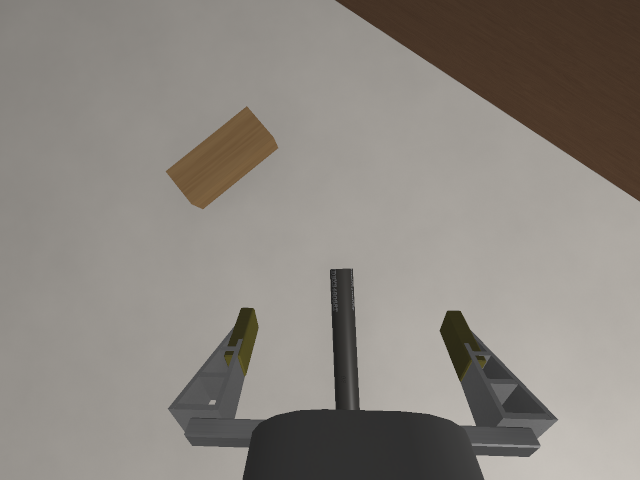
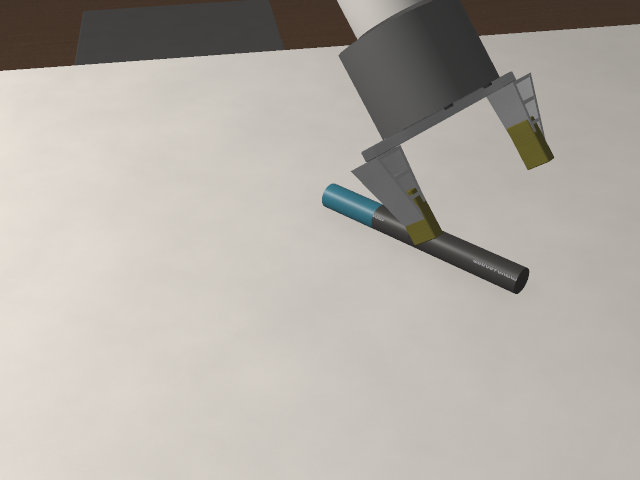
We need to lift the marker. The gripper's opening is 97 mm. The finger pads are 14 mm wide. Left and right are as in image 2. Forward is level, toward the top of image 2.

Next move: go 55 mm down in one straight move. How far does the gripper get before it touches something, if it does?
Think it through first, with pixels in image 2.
Path of the gripper's tip: (488, 199) to (479, 279)
Height above the table: 51 mm to -3 mm
After 47 mm, a finger hits the table at (417, 311).
Answer: About 47 mm
